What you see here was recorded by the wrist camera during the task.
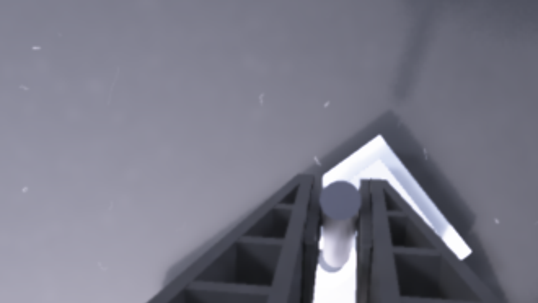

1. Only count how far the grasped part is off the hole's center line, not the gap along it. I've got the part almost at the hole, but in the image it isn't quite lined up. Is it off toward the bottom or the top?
bottom

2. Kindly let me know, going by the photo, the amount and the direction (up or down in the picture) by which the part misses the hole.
Down, 1.0 mm

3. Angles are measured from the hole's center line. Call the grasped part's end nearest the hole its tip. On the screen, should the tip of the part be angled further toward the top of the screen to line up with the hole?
Yes

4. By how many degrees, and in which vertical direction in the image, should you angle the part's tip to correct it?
3° up

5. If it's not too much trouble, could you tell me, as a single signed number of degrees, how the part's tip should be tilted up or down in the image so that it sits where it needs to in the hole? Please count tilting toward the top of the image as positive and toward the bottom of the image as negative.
+3°

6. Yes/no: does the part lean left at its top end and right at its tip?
yes

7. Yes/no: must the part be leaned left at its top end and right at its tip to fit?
no
